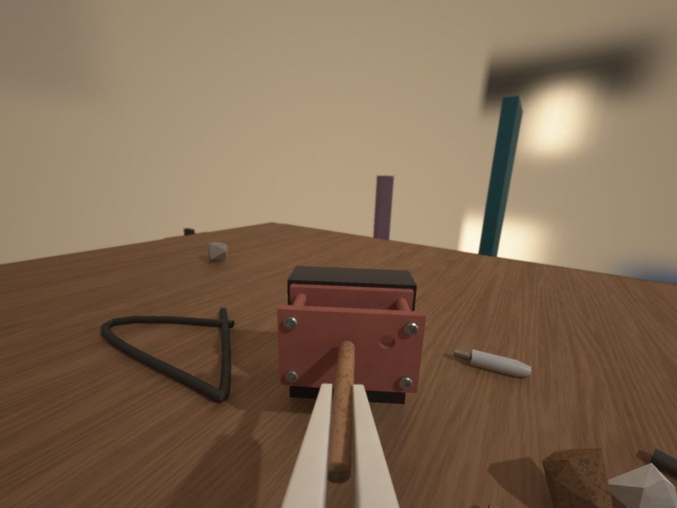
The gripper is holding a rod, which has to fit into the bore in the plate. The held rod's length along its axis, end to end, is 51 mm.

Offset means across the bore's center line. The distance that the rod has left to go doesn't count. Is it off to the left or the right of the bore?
left
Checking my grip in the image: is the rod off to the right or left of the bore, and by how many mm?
Left, 16.1 mm
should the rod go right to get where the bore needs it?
yes
